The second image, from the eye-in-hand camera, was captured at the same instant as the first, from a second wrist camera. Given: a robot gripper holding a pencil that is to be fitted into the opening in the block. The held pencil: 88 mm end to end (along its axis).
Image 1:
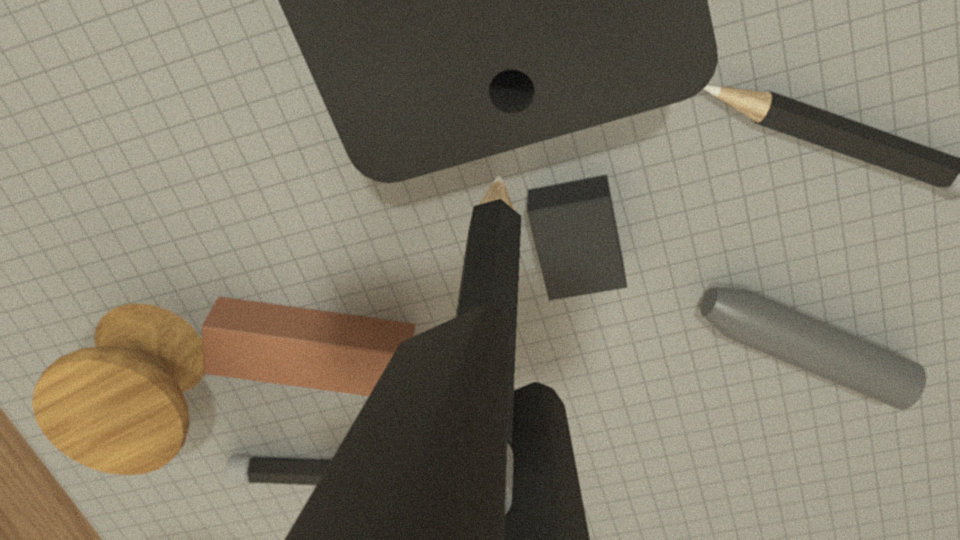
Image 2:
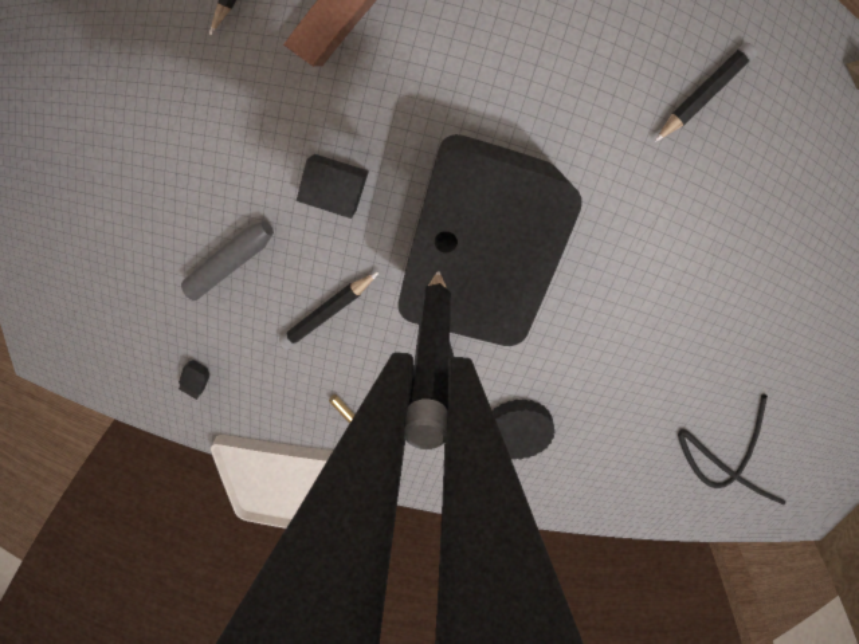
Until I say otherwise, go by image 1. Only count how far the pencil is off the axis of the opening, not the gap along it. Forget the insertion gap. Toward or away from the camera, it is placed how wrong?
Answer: Too far away from the camera
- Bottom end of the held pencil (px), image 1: [499, 178]
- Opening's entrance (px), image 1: [511, 91]
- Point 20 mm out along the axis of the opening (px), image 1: [508, 124]
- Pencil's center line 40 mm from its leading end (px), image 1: [488, 285]
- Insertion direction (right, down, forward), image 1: [0.06, -0.52, 0.85]
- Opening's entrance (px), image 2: [445, 242]
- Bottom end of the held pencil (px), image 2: [438, 272]
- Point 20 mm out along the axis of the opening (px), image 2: [445, 259]
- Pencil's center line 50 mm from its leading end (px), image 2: [432, 345]
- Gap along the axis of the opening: 39.9 mm
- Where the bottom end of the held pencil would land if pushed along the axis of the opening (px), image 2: [441, 236]
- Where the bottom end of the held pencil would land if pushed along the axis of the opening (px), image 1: [506, 105]
